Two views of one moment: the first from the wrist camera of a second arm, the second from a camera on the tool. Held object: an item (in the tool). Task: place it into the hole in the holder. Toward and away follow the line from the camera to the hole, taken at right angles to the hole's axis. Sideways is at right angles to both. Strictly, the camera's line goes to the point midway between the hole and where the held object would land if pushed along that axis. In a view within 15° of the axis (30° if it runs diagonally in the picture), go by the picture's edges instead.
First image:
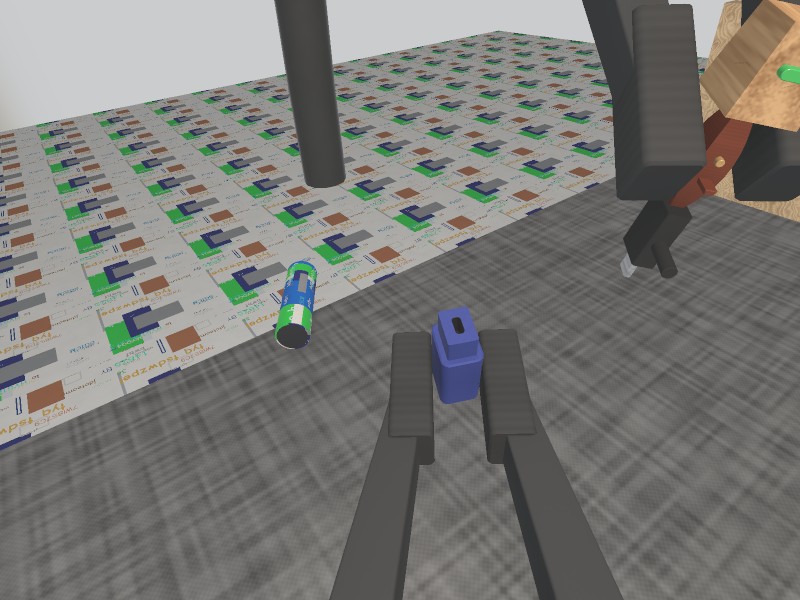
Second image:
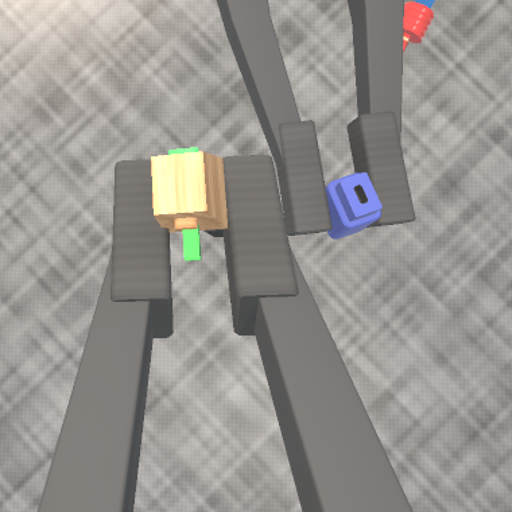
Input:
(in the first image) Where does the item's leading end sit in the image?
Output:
(624, 270)
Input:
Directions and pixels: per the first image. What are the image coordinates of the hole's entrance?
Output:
(458, 325)
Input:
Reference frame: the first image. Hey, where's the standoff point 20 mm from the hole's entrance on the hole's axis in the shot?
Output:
(462, 261)
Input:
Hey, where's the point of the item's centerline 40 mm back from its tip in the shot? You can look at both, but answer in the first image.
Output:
(768, 72)
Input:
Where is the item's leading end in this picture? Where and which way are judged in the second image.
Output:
(225, 220)
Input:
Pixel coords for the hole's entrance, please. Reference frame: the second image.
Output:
(360, 194)
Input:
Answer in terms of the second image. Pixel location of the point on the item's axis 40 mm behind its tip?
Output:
(188, 190)
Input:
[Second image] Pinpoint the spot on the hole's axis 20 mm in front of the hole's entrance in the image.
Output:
(385, 172)
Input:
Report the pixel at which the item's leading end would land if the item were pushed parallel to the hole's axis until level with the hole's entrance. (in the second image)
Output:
(222, 229)
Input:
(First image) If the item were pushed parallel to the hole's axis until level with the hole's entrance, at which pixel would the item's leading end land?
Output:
(608, 306)
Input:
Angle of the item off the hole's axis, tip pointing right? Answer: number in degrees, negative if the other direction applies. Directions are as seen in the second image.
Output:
12
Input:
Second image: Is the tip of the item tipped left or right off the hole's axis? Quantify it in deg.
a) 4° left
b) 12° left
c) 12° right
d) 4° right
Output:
c
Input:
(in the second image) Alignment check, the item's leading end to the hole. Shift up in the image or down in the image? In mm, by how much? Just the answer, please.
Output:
Up, 7.8 mm
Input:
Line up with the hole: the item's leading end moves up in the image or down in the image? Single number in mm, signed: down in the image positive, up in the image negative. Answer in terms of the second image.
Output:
-7.8
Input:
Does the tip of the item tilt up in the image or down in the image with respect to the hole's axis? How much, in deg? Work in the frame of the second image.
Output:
Up, 3°
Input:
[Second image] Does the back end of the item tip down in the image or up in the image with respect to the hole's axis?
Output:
Down
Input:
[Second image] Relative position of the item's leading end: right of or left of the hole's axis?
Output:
Left
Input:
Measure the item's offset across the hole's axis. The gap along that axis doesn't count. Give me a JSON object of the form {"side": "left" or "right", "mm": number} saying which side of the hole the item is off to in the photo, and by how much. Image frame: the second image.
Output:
{"side": "left", "mm": 32.5}
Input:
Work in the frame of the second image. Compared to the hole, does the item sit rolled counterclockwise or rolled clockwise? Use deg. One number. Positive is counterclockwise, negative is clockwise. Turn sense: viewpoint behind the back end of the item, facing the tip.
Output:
-17
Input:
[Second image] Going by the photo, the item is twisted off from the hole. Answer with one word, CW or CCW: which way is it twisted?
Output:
CW
